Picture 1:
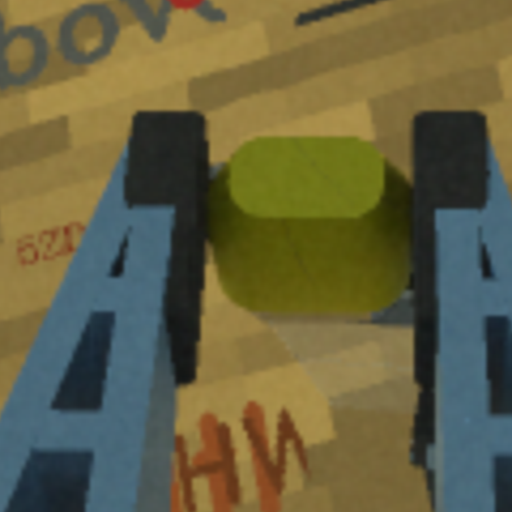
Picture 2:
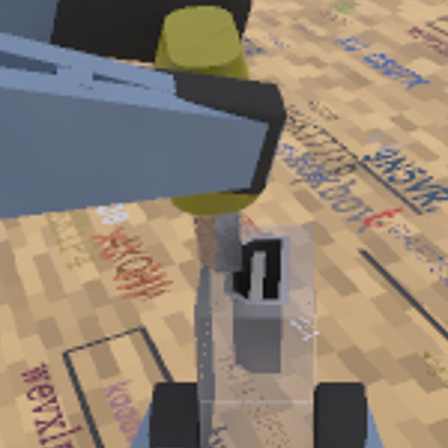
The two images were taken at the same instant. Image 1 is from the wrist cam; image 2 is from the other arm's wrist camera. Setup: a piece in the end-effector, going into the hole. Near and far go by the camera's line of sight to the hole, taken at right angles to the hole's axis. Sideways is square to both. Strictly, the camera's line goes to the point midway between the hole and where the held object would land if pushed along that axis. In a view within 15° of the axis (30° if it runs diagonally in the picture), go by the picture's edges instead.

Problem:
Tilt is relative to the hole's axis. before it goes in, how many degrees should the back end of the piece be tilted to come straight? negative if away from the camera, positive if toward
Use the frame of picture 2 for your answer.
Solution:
-14°
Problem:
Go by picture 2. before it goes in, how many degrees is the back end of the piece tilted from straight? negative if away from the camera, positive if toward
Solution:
+14°
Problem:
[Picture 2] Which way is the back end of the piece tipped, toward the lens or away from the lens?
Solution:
Toward the lens
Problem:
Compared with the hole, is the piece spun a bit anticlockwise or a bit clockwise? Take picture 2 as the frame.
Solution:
anticlockwise
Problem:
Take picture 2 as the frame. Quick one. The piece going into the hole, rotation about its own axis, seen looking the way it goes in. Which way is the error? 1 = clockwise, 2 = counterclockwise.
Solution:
2
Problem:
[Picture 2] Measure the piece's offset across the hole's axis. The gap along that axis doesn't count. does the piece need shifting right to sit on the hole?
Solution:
yes
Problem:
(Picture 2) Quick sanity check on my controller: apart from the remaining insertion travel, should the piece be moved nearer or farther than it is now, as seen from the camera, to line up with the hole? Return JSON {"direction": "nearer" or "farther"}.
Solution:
{"direction": "nearer"}
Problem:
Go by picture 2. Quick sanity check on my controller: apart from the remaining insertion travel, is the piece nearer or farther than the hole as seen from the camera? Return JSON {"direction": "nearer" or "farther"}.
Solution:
{"direction": "farther"}
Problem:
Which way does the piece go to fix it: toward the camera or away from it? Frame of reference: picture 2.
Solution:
Toward the camera, 5 mm.
